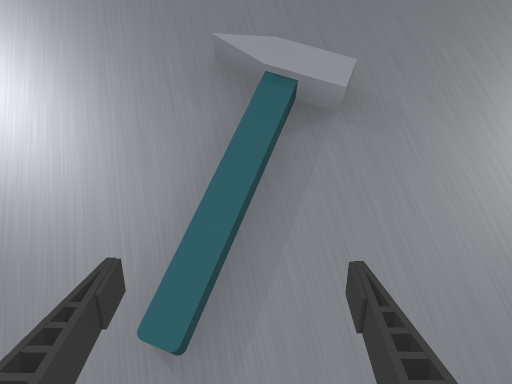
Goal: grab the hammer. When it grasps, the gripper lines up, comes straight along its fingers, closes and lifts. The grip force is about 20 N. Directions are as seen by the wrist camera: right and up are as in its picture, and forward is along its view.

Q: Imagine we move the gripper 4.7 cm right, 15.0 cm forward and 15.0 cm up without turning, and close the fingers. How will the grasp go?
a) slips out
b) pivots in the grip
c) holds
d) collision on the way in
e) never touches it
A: e

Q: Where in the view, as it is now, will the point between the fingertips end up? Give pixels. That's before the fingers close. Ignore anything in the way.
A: (306, 36)

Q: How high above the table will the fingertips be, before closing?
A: 4.0 cm
